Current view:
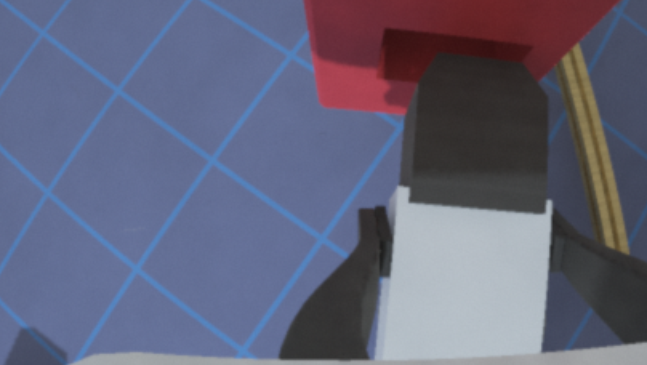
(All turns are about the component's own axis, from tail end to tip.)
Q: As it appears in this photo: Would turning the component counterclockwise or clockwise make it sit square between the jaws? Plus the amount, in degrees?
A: 0°
